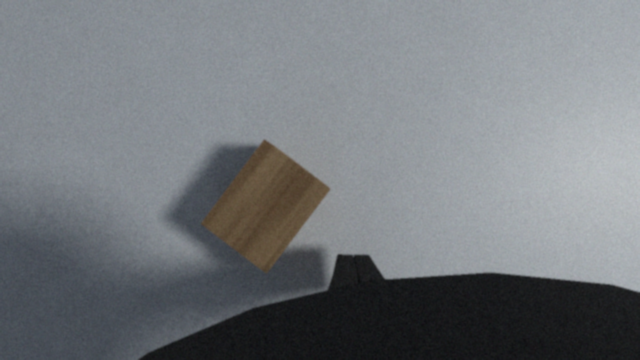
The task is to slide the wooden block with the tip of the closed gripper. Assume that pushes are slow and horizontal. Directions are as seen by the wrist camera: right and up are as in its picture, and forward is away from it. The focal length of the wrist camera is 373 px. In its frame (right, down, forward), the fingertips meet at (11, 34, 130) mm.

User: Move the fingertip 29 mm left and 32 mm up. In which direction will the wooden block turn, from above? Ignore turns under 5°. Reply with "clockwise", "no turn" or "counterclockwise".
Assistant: counterclockwise

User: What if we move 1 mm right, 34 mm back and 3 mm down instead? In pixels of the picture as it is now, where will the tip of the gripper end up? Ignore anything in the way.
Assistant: (368, 323)

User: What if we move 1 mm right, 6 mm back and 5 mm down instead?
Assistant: (357, 297)
